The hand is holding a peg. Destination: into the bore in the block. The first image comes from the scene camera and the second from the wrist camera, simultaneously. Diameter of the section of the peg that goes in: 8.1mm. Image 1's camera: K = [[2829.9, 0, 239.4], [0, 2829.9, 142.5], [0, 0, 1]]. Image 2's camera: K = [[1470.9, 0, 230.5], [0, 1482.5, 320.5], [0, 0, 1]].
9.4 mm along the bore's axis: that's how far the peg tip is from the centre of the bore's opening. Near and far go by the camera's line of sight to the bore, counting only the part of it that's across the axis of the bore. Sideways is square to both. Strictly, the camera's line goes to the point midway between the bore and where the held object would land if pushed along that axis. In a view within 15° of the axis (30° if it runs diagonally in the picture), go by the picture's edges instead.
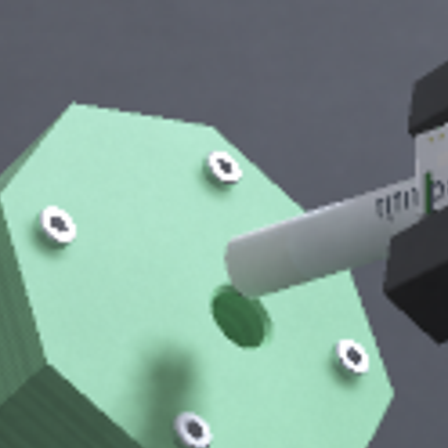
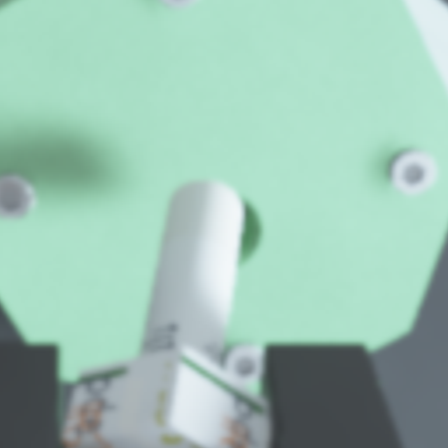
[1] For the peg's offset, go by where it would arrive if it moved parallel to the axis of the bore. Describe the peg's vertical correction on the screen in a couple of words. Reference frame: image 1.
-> Move it down
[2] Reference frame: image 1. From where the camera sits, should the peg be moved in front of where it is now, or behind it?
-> behind
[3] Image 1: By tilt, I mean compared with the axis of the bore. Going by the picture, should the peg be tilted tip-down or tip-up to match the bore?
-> tip-down
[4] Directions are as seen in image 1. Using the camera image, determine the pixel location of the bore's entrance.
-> (241, 317)
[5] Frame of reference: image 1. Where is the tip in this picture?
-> (245, 267)
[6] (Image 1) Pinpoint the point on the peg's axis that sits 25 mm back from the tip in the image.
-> (407, 215)
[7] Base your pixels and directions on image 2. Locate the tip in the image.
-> (204, 210)
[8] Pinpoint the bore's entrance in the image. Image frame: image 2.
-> (219, 231)
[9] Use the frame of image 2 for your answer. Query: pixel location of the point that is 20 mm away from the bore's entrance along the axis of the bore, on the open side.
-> (234, 300)
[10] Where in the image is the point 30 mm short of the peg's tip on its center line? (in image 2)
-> (172, 404)
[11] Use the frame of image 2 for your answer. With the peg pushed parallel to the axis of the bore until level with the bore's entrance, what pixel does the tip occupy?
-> (198, 181)
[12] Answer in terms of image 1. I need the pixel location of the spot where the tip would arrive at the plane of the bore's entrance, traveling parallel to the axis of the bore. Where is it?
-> (201, 307)
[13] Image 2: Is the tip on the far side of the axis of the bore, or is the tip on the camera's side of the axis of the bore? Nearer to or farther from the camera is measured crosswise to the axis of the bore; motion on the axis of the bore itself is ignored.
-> Camera's side
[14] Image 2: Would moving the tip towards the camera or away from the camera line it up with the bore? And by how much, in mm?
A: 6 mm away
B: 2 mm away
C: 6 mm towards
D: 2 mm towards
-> A
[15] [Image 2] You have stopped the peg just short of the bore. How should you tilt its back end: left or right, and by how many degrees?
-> Right, 13°
